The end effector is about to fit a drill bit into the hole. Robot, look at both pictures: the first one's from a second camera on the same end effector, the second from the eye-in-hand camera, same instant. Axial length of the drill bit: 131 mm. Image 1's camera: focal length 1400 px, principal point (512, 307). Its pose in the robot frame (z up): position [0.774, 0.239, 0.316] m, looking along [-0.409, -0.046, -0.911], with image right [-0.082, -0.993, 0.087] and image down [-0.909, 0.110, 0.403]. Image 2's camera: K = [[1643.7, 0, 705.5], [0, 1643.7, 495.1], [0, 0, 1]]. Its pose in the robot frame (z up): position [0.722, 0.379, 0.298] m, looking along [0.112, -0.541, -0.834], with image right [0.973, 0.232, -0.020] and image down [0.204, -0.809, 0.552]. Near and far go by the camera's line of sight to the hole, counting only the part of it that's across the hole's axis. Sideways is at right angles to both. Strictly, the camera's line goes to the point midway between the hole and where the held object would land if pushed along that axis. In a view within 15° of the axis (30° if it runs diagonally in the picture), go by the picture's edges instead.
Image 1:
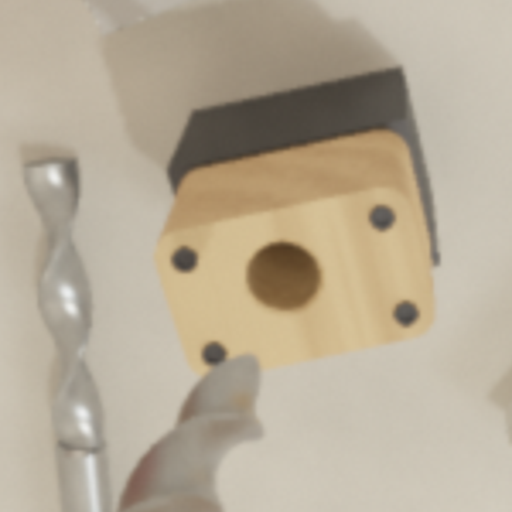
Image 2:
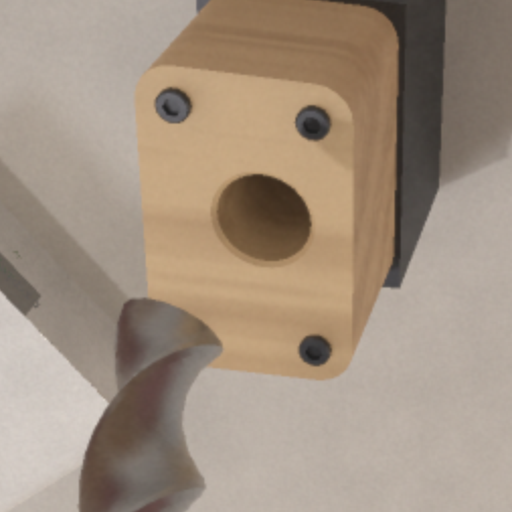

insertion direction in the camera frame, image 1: [-0.09, -0.40, 0.91]
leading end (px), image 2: (172, 327)
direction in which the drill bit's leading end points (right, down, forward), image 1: [-0.02, -0.22, 0.97]
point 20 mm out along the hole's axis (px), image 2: (226, 281)
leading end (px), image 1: (241, 390)
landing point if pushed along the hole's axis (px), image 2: (256, 192)
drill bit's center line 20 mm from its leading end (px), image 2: (157, 408)

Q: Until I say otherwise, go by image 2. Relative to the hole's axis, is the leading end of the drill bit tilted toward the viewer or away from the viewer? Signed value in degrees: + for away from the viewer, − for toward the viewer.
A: 7.1

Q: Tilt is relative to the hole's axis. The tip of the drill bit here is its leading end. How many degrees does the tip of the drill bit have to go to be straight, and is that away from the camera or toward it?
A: 7.1°, toward the camera
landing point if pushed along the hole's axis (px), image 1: (261, 286)
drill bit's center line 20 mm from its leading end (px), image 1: (216, 430)
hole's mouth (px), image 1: (283, 277)
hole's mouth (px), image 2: (263, 220)
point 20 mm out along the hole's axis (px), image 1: (275, 323)

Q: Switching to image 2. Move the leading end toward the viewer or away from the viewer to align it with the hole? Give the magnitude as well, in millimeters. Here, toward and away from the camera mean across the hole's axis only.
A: 3.3 mm away

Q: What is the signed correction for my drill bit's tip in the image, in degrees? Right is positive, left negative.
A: 9.2°

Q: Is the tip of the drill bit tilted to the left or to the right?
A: The tip is tilted to the left.
